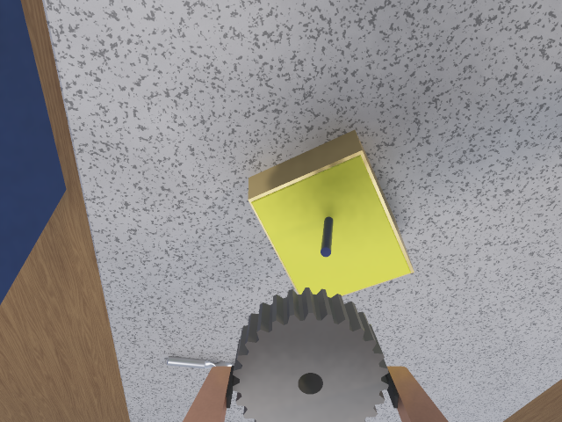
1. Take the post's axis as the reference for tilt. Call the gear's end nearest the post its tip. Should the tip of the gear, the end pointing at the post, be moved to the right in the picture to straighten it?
Yes
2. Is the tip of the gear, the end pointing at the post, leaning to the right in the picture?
No
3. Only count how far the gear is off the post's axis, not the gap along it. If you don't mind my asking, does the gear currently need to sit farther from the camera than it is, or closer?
farther
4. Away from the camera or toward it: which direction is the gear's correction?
Away from the camera.
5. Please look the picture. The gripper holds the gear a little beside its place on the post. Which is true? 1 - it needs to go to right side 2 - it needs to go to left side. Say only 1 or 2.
1
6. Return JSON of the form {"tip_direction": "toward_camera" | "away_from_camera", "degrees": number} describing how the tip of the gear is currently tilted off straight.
{"tip_direction": "away_from_camera", "degrees": 7}
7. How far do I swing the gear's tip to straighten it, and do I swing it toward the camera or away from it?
7°, toward the camera
